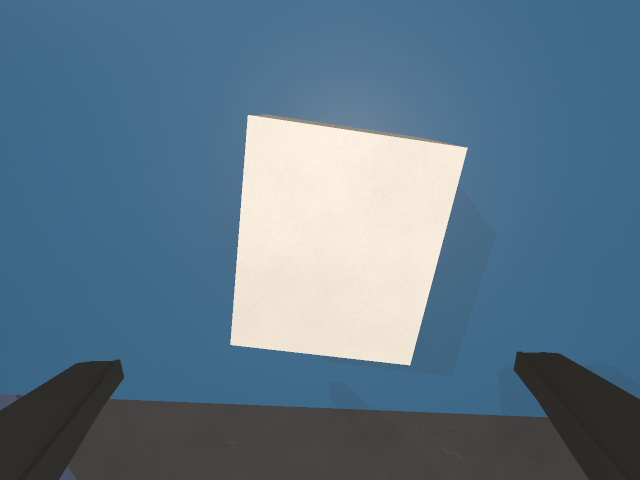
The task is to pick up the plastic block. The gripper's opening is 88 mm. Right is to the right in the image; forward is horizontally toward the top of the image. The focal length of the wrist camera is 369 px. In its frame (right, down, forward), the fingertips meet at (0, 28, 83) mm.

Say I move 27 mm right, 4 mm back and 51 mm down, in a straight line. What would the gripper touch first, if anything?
The plastic block

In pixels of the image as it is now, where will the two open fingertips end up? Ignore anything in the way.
(271, 284) and (515, 279)
